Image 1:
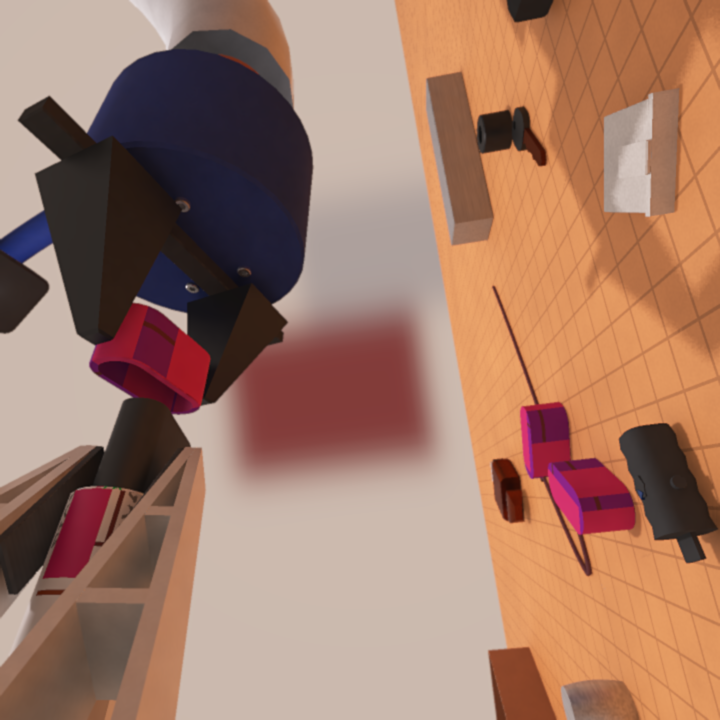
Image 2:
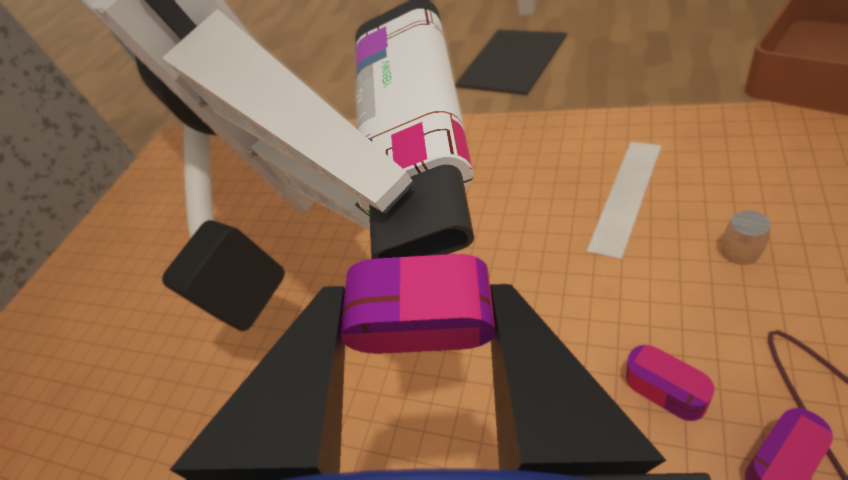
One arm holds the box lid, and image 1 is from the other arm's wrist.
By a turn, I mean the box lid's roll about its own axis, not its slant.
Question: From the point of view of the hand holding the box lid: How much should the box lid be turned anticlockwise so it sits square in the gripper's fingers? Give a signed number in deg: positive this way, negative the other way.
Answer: -5
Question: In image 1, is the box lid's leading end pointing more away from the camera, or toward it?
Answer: toward
